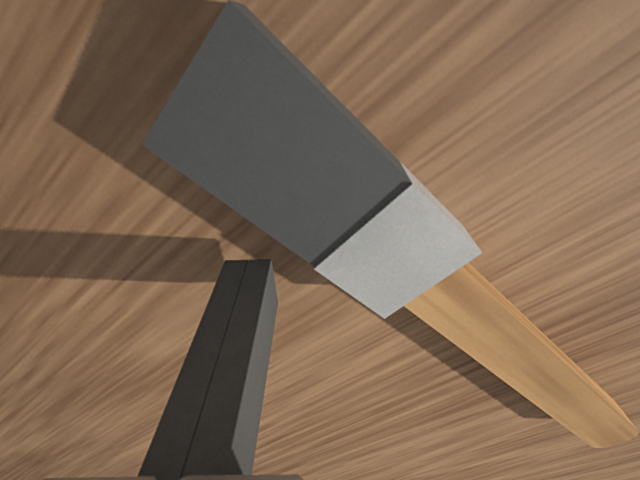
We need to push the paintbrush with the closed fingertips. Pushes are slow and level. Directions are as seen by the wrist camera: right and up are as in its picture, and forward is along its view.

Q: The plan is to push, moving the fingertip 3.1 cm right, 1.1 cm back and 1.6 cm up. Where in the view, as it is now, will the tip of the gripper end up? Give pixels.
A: (374, 218)

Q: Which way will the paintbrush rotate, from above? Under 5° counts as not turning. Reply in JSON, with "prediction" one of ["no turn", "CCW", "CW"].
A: {"prediction": "CW"}

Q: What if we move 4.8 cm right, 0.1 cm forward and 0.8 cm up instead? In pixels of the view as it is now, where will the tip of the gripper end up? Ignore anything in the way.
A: (425, 252)

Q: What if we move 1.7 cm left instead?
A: (193, 280)

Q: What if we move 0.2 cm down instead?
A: (253, 288)
